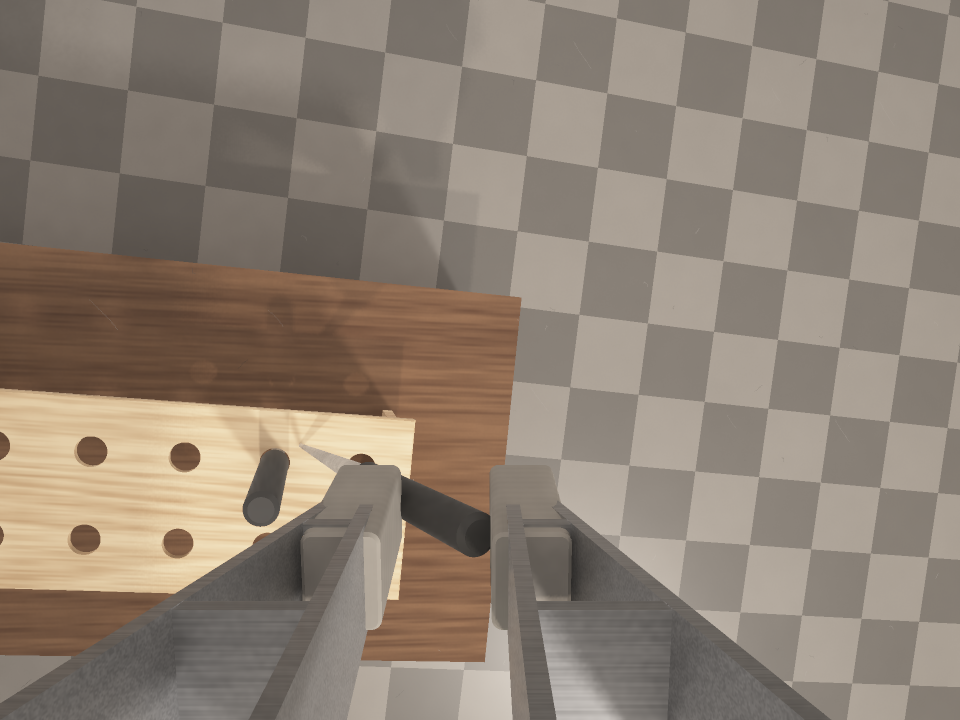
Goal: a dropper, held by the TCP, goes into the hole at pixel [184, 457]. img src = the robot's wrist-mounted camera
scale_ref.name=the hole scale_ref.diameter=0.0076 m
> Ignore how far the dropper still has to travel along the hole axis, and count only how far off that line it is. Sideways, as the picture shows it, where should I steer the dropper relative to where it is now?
Further left

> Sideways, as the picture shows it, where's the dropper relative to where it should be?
Too far right

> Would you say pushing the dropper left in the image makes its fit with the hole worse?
No

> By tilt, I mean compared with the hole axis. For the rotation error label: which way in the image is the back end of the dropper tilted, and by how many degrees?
Right, 18°

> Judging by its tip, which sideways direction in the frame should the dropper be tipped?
Right

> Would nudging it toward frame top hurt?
Yes

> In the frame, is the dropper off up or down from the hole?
up
